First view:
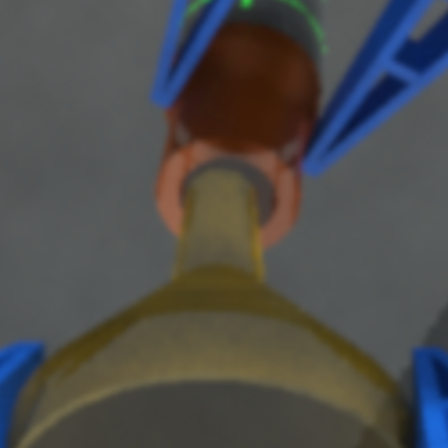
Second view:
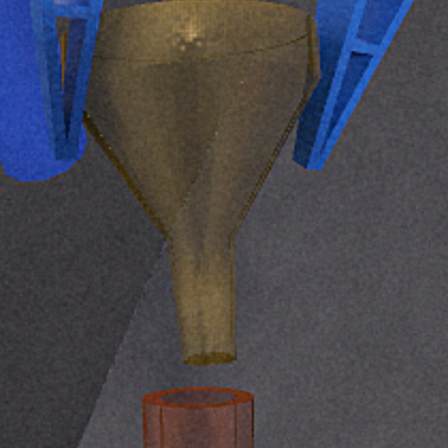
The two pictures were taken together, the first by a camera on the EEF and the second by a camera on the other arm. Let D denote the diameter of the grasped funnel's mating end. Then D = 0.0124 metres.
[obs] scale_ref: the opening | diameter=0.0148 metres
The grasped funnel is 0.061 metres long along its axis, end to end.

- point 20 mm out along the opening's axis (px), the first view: [215, 284]
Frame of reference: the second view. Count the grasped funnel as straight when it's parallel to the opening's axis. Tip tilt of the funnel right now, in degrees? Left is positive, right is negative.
-4°
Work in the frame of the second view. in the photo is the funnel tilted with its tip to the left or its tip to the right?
right
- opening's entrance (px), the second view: [198, 396]
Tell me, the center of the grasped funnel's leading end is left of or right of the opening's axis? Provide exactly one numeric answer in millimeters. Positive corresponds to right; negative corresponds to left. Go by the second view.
2.3
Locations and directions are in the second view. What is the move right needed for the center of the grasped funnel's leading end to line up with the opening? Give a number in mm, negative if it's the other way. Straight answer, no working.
-2.3
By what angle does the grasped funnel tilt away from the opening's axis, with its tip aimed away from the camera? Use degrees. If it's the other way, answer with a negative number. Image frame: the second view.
2
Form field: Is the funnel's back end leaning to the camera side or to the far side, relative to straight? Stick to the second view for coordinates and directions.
The back end leans 2° to the camera side.
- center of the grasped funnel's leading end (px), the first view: [220, 198]
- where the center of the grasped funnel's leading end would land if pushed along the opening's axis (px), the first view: [225, 166]
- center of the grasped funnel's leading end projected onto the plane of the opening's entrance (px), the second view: [210, 402]
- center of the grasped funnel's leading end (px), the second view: [209, 360]
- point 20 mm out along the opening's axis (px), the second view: [196, 293]
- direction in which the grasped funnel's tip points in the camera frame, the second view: [0.06, 0.98, 0.19]
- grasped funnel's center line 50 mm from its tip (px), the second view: [191, 89]
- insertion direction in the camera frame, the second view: [0.00, 0.99, 0.15]
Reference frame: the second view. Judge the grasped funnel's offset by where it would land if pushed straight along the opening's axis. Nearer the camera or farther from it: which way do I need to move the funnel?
Farther from it.
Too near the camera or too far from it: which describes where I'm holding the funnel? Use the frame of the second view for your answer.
Too near the camera.
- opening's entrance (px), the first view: [227, 198]
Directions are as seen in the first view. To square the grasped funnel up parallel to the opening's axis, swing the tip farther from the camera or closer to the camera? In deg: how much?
closer, 1°
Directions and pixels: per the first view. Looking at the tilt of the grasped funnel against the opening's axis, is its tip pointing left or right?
left
